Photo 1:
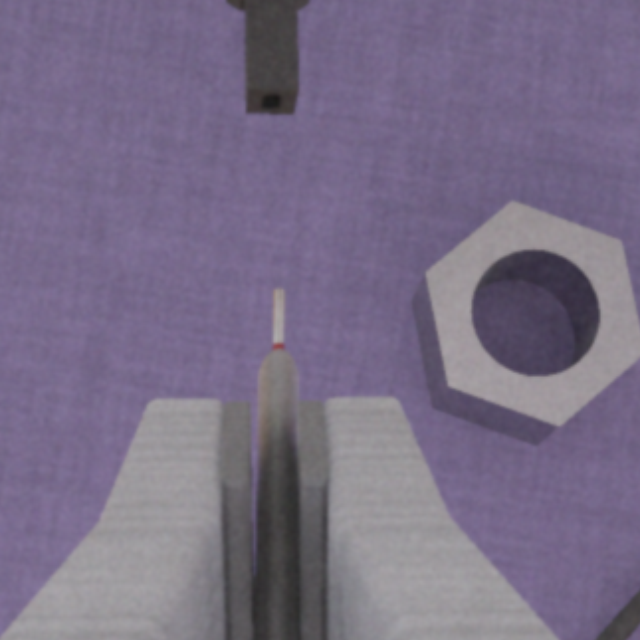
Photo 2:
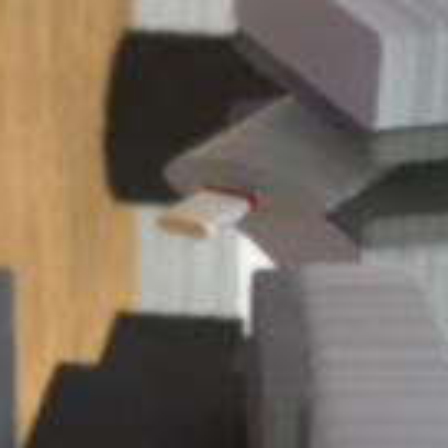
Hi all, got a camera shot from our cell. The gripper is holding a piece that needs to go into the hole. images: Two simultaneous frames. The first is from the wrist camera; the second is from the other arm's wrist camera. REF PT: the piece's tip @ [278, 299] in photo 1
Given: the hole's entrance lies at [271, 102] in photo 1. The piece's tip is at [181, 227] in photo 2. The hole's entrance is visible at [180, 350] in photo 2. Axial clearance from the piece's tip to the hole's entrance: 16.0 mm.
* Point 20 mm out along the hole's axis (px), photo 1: [274, 344]
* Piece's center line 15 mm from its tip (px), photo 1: [277, 461]
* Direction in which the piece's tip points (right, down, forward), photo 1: [0.00, -0.92, 0.40]
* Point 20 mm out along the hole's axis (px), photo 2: [222, 212]
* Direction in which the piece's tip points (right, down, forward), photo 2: [-0.49, 0.37, -0.79]
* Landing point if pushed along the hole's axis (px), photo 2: [143, 339]
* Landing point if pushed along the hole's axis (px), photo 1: [276, 109]
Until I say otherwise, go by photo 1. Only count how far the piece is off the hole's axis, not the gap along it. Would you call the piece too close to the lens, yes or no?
No
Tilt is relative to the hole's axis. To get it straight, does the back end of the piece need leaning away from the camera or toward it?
Away from the camera
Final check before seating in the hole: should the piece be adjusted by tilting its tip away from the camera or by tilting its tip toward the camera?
It should be adjusted by tilting its tip 22° toward the camera.
